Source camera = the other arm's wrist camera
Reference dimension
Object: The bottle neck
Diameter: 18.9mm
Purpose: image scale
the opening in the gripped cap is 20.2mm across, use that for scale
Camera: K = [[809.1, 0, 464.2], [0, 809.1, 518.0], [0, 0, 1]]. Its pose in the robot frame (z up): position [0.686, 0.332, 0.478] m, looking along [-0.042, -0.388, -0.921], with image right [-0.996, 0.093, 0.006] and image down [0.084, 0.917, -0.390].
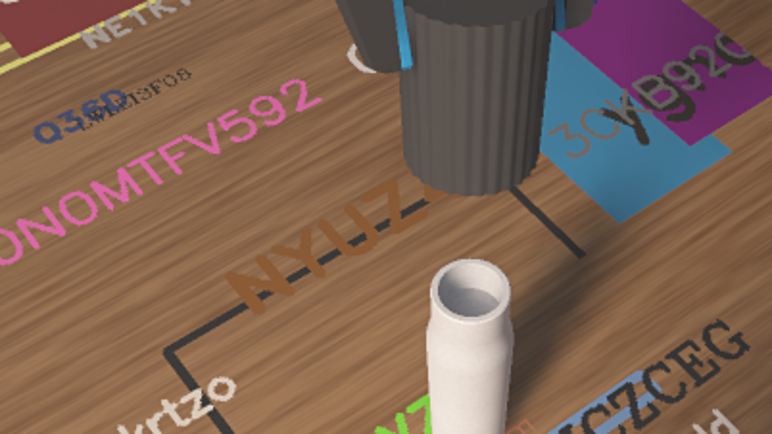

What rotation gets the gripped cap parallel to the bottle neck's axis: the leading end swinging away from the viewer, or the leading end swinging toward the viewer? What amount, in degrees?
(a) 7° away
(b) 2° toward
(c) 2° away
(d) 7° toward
a
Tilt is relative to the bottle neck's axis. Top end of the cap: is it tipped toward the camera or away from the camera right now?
away
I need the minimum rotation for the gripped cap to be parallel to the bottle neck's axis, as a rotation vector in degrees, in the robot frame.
[-7, 1, 0]
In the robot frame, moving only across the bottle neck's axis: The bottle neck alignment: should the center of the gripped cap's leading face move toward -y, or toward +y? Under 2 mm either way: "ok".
ok
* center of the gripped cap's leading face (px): (471, 151)
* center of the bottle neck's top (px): (470, 289)
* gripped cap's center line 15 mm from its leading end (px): (473, 73)
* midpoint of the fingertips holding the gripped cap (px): (480, 48)
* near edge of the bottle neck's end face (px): (470, 323)
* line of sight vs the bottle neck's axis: 39°
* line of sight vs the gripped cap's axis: 54°
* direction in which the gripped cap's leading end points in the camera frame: [-0.01, 0.50, 0.87]
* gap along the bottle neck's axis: 39.6 mm
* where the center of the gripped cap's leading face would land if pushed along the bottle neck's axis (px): (469, 289)
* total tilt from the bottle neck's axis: 7°
